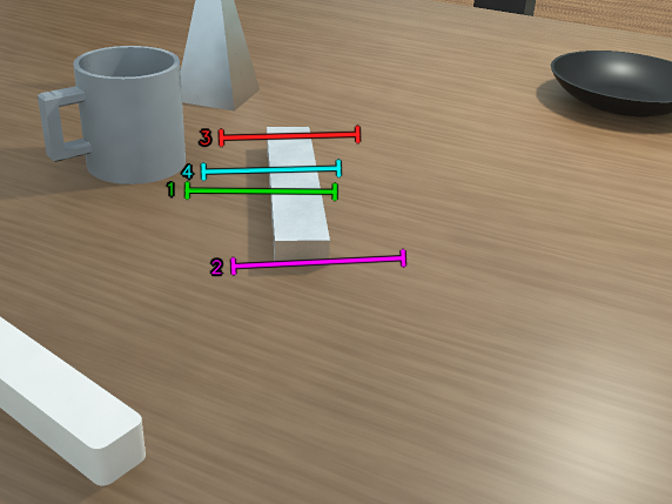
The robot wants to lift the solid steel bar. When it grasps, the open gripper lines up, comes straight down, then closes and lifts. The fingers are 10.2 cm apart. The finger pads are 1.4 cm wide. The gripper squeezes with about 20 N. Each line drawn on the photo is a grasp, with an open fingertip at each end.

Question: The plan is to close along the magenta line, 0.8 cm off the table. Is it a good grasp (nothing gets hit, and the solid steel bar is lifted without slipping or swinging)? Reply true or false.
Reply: false
